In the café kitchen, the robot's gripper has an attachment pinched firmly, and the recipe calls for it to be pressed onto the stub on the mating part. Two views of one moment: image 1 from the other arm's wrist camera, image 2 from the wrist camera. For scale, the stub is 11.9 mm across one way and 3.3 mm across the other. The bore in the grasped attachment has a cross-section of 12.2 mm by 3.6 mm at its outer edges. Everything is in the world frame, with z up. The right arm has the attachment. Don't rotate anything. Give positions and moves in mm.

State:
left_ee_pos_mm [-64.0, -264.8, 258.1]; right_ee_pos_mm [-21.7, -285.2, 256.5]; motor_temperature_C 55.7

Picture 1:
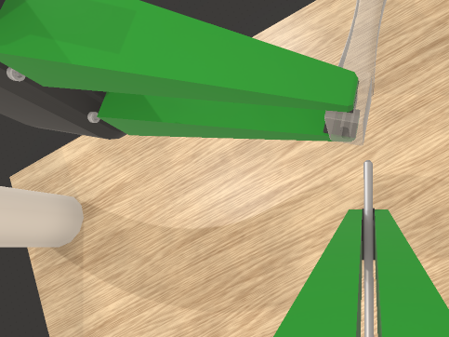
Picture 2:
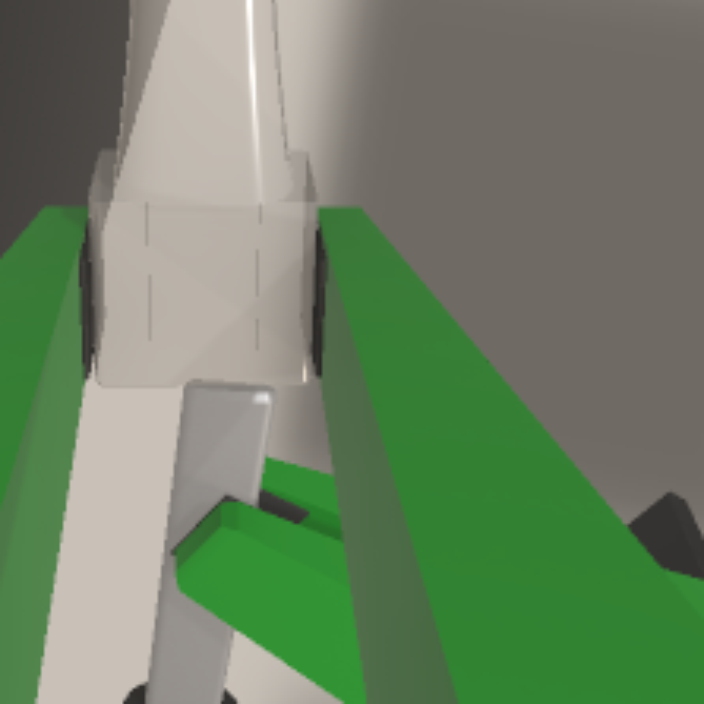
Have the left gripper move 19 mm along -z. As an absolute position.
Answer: [-64.0, -264.8, 239.1]
